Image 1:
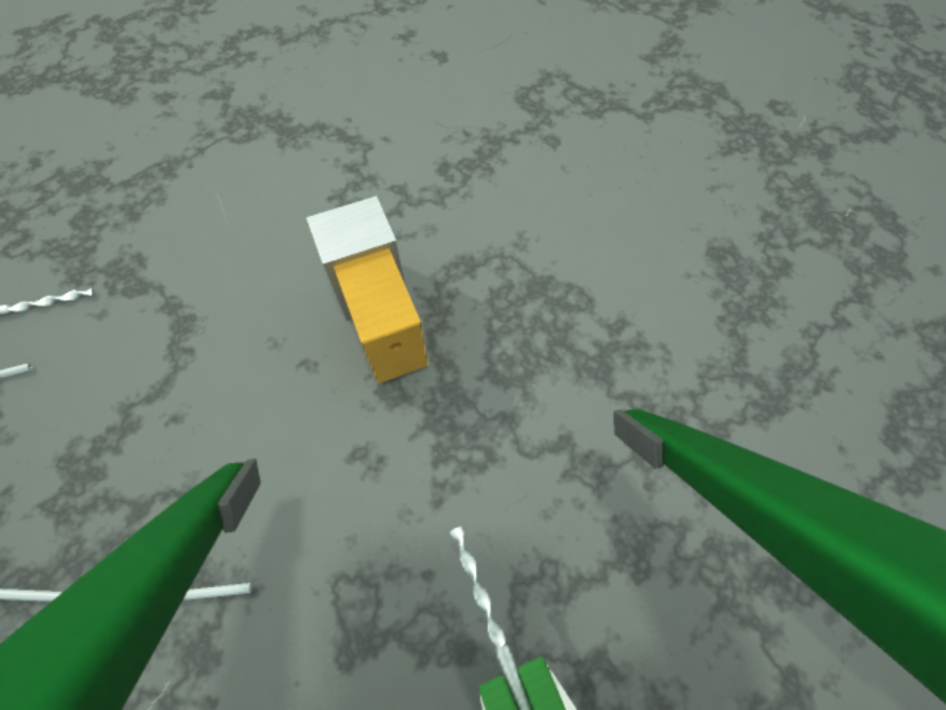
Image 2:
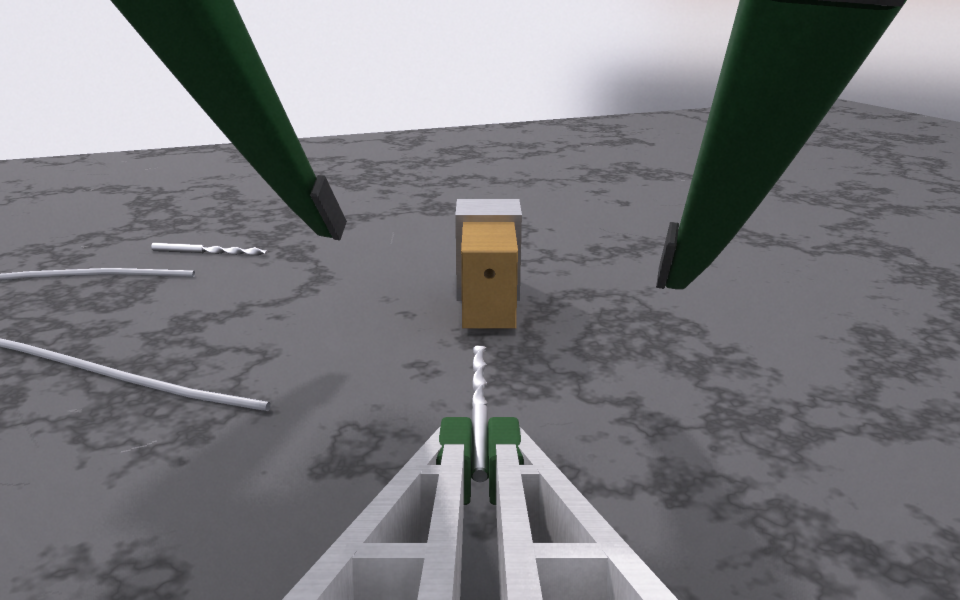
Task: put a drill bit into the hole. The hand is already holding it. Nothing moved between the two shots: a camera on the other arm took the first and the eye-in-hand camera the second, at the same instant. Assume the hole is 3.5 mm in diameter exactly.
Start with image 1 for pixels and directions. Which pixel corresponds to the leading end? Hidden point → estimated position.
(455, 529)
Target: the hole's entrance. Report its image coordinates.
(395, 346)
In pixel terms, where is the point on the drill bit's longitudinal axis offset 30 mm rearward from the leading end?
(507, 663)
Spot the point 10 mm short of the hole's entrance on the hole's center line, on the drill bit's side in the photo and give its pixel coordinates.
(407, 375)
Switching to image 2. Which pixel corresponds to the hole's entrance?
(489, 274)
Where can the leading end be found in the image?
(479, 348)
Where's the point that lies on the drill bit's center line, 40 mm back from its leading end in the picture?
(479, 449)
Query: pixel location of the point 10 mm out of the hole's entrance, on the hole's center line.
(490, 287)
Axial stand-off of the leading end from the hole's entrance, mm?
53.6 mm
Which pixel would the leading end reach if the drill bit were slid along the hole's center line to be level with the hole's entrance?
(479, 265)
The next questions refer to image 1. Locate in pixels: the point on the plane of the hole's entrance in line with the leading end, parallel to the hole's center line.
(384, 344)
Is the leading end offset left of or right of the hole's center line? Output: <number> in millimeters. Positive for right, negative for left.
-2.8
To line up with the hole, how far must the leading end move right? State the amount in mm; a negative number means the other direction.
2.8
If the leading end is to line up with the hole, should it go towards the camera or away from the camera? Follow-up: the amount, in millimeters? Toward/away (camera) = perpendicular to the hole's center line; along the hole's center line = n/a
away, 2.9 mm
